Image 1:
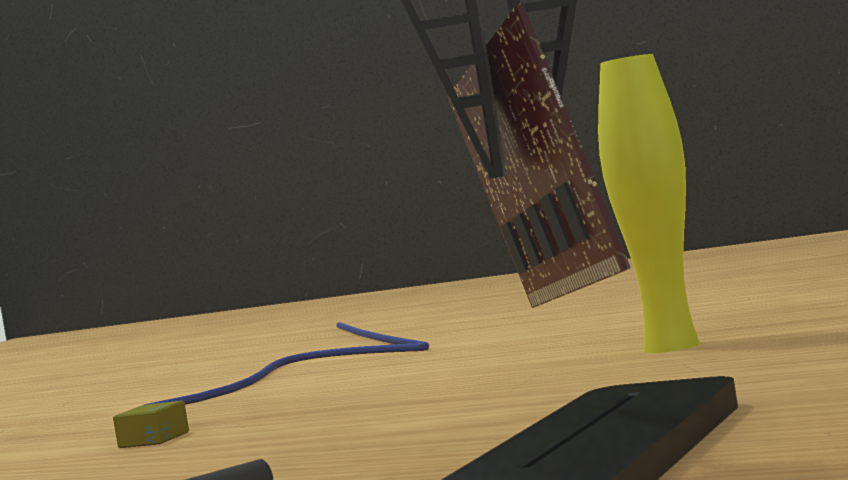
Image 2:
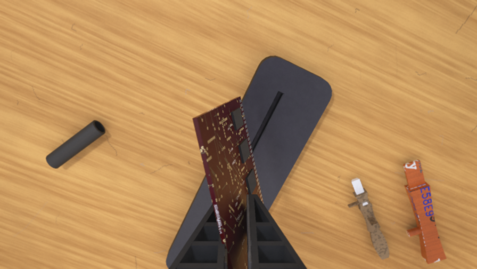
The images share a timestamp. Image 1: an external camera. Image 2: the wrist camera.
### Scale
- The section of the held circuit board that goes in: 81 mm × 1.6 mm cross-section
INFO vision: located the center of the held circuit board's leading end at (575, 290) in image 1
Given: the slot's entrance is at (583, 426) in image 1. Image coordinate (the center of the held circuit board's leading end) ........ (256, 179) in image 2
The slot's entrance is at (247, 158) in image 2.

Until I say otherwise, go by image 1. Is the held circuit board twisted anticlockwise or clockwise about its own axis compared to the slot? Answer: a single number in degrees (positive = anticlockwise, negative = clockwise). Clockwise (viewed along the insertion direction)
+38.6
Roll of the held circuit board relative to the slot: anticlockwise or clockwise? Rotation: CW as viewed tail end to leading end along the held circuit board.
Anticlockwise
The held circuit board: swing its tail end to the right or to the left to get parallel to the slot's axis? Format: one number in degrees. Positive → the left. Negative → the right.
-12.9
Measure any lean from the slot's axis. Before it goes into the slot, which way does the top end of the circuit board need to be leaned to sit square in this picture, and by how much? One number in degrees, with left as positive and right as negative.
-12.9°
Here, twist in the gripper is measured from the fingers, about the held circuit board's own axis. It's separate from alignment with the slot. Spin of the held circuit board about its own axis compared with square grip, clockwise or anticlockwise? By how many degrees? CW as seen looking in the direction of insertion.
12.6° anticlockwise
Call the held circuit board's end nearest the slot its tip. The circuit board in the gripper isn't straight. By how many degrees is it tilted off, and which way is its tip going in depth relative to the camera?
5.1°, tip toward the camera
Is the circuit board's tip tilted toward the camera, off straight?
Yes.
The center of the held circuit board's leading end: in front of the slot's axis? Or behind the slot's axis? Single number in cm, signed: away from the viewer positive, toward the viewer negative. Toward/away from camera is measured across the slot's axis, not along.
+0.22
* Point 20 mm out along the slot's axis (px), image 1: (571, 346)
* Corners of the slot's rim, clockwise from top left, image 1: (518, 466), (628, 394), (636, 393), (529, 465)
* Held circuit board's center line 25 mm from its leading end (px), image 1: (538, 197)
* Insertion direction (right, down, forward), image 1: [0.16, 0.99, 0.04]
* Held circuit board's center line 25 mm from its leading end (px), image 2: (247, 198)
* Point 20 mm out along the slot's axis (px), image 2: (248, 172)
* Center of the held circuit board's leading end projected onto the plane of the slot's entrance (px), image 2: (253, 154)
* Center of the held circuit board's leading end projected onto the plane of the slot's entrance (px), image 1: (596, 422)
